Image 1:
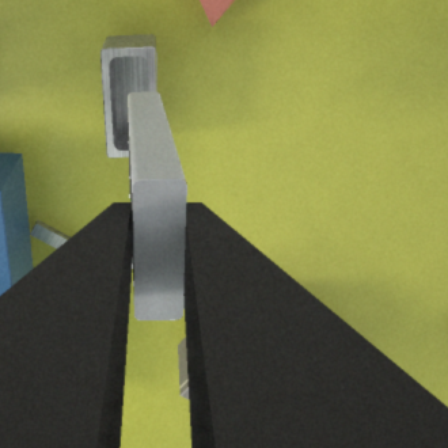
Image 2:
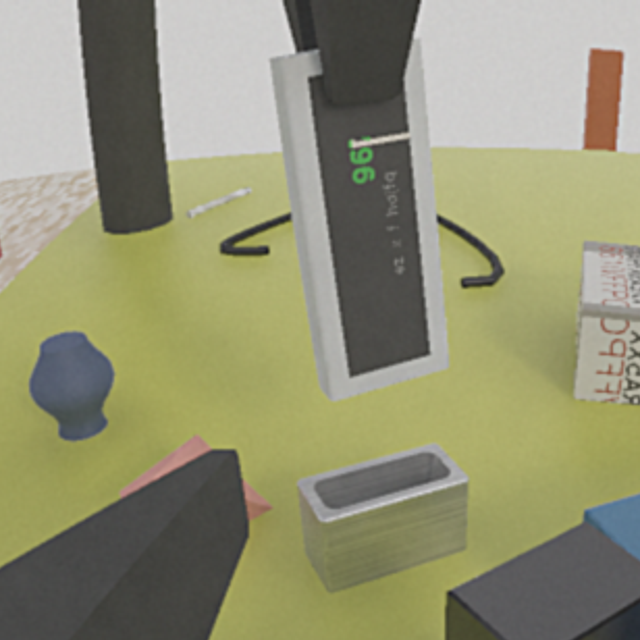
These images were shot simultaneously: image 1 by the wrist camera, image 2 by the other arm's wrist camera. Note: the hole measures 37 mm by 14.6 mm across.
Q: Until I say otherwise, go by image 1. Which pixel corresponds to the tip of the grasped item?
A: (144, 140)

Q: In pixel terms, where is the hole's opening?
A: (130, 105)

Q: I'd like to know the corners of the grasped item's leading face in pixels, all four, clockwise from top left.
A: (127, 92), (160, 91), (159, 185), (129, 186)

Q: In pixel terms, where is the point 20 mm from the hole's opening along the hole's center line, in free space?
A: (127, 122)

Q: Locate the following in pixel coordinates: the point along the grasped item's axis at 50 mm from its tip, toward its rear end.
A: (151, 194)

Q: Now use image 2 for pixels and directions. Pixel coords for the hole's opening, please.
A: (382, 479)

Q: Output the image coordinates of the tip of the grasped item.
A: (384, 376)

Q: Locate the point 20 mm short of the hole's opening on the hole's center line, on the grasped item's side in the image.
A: (380, 415)

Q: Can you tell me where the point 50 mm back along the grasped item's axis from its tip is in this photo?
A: (361, 189)

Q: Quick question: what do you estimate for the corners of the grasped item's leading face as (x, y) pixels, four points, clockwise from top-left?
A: (318, 386), (433, 353), (451, 367), (331, 402)

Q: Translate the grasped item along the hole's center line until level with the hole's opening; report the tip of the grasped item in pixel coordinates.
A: (387, 464)

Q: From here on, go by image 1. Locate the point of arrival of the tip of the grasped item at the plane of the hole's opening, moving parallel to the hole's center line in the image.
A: (145, 115)

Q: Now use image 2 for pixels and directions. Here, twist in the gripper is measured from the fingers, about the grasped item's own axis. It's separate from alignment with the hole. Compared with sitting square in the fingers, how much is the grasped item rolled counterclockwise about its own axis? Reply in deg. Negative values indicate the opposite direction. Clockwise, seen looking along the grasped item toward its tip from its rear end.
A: 0

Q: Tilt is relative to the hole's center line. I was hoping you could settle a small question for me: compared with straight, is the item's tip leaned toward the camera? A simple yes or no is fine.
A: Yes

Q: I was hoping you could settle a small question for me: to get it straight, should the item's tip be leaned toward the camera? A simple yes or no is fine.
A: No

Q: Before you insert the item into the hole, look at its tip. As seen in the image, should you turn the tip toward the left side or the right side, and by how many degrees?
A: The left side, 5 degrees

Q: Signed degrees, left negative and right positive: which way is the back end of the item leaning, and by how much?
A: -5°

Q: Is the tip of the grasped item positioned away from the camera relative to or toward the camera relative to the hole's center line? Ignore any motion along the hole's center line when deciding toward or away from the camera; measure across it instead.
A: Away
